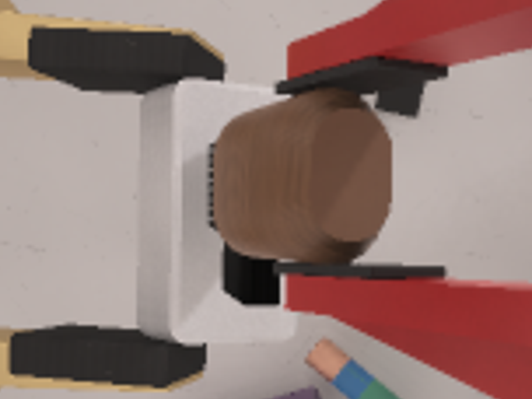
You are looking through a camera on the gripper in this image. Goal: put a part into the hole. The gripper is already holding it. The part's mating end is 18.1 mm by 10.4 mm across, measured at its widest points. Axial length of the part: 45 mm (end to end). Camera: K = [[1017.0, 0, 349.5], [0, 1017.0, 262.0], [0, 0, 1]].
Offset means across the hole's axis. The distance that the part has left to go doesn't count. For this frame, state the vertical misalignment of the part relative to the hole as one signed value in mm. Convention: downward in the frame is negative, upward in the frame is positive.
+11.2 mm

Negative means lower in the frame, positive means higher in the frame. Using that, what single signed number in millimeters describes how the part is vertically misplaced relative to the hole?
+11.2 mm

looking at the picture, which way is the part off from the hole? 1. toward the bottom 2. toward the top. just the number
2

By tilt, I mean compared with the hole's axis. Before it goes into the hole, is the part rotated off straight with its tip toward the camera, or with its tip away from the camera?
It's rotated with its tip away from the camera.

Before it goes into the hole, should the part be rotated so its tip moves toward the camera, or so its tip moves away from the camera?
It should be rotated so its tip moves toward the camera.

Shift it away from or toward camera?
Away

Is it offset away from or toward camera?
Toward
